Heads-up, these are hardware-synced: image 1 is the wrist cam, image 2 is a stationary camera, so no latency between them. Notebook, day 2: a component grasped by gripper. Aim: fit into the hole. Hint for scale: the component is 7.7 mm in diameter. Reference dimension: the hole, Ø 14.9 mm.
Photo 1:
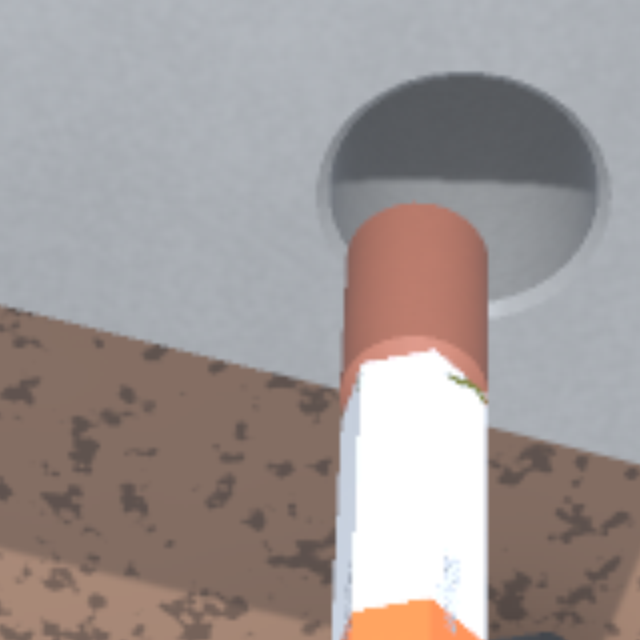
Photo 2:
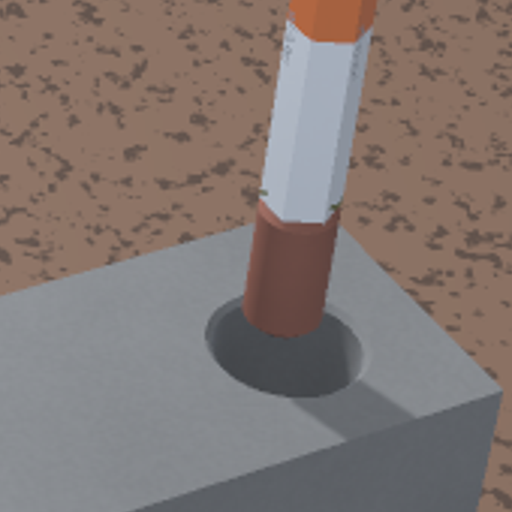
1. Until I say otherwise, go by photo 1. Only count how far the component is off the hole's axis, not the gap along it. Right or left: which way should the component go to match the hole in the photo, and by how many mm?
Right, 2.4 mm

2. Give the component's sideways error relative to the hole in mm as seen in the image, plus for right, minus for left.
-2.4 mm

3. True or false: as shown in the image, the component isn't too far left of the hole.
False
